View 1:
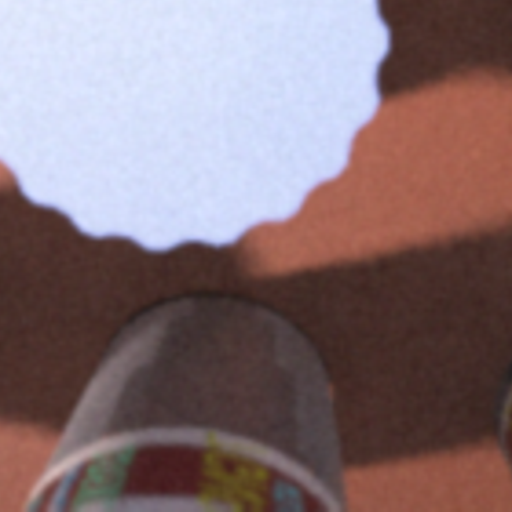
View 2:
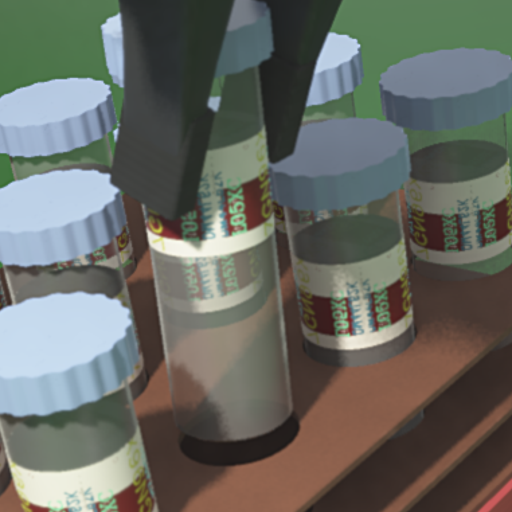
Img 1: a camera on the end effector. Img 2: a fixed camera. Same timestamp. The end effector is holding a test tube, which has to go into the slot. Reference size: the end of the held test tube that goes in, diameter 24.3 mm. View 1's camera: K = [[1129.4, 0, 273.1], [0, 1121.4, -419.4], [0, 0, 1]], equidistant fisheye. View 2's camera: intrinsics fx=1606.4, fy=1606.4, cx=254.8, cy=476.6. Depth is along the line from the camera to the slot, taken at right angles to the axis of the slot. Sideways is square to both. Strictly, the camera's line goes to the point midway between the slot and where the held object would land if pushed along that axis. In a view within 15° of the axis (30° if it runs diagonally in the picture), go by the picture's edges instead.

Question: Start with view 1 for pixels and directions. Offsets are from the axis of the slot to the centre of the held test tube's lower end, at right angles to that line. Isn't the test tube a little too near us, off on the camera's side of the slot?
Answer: Yes

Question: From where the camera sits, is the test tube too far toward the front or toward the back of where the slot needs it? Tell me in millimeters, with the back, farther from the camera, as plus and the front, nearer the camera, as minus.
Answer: -1 mm

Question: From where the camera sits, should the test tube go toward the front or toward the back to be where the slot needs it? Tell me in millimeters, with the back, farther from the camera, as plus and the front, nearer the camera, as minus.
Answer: +1 mm

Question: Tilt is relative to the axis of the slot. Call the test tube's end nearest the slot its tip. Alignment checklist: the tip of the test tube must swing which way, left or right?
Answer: right

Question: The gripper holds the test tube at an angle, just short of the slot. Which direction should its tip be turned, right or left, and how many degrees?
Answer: Right, 4 degrees
